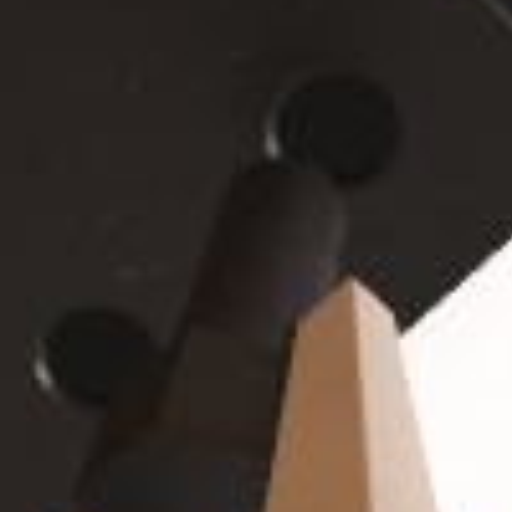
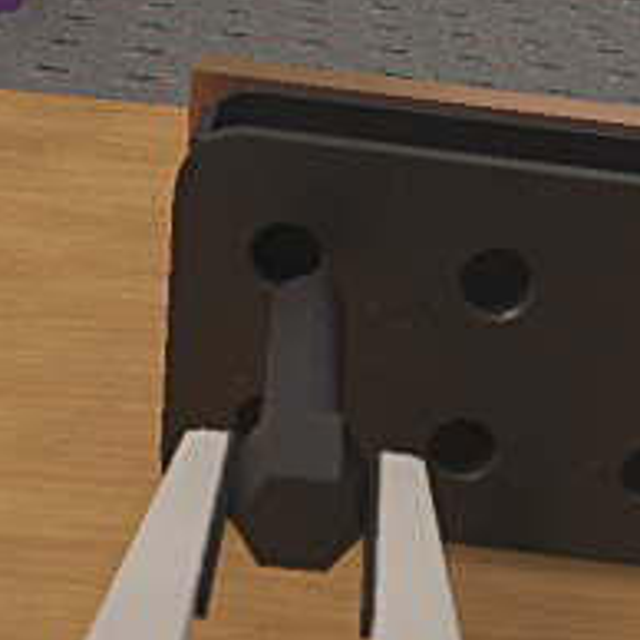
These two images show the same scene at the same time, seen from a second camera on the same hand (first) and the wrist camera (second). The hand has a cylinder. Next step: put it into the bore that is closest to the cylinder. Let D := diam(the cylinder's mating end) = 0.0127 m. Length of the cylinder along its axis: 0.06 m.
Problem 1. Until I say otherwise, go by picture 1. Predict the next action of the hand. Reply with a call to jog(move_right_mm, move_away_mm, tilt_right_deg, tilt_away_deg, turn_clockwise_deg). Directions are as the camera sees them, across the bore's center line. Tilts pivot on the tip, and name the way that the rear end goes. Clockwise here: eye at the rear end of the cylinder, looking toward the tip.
jog(4.3, -3.5, 3, -1, 0)
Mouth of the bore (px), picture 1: (333, 134)
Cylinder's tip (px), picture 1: (282, 216)
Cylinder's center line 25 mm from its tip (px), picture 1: (253, 324)
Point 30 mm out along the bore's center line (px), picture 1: (323, 244)
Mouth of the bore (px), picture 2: (286, 259)
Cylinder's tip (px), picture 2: (309, 308)
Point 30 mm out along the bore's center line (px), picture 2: (271, 337)
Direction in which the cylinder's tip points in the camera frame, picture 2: [0.03, -0.59, 0.81]
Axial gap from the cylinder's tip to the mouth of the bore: 15.7 mm
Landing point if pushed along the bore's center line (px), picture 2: (314, 268)
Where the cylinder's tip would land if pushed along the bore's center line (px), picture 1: (290, 161)
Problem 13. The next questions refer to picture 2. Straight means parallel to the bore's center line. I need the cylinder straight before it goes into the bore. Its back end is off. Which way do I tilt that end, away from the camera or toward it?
Toward the camera.
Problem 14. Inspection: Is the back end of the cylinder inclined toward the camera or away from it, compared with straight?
The back end is inclined 2° away from the camera.
